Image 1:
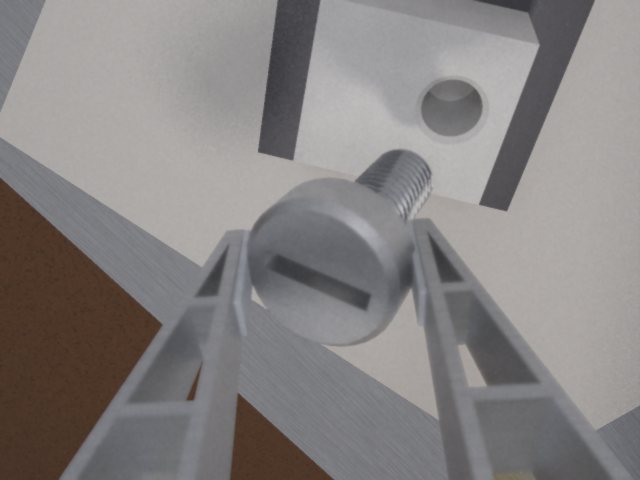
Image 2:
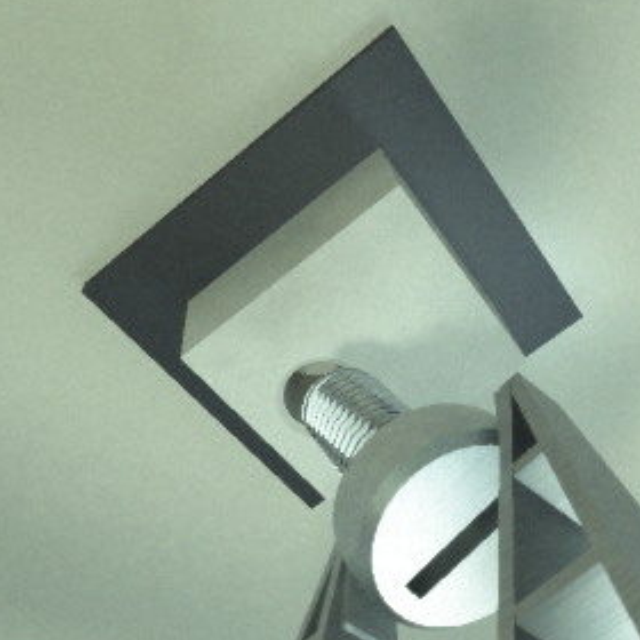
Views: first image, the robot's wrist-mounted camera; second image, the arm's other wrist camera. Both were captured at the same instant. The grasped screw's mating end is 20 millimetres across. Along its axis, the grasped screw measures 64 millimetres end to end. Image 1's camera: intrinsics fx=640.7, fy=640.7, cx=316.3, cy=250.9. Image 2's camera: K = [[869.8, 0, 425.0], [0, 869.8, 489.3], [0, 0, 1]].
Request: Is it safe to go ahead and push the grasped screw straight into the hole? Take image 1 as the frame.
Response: Not yet. Swing the grasped screw's tail end 14 degrees to the right and 6 degrees away from the viewer, pivoting on its tip. Shift the grasped screw 13.9 mm to the right and 8.0 mm toward the viewer. Then push it straight in.
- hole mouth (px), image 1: (451, 111)
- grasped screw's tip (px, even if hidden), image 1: (402, 178)
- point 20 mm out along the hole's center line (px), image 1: (451, 136)
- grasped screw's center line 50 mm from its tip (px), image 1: (339, 252)
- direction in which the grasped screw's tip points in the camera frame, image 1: [0.41, -0.45, 0.80]
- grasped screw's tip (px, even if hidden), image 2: (343, 407)
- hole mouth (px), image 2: (322, 399)
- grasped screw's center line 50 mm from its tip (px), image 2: (434, 503)
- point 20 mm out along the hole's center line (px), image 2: (327, 437)
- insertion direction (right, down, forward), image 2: [-0.17, -0.56, 0.81]
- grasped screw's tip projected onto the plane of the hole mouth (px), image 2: (331, 344)
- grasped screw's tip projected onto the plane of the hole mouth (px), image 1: (408, 131)
